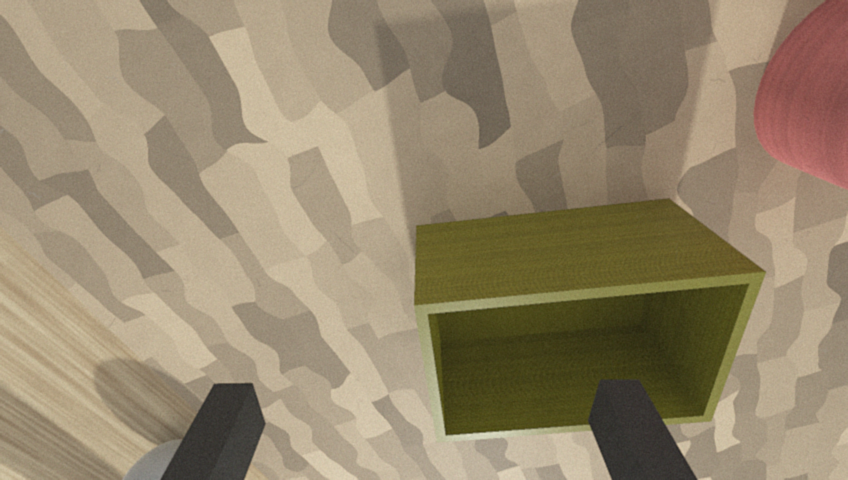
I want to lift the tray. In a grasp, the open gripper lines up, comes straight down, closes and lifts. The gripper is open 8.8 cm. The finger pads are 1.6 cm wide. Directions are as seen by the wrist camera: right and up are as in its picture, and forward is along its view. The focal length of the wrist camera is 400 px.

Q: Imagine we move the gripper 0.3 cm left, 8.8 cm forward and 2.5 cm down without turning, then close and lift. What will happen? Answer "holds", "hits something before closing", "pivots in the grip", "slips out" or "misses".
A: hits something before closing

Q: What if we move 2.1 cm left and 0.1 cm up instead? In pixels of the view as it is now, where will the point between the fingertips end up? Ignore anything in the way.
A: (348, 396)

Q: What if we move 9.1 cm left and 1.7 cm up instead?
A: (83, 336)
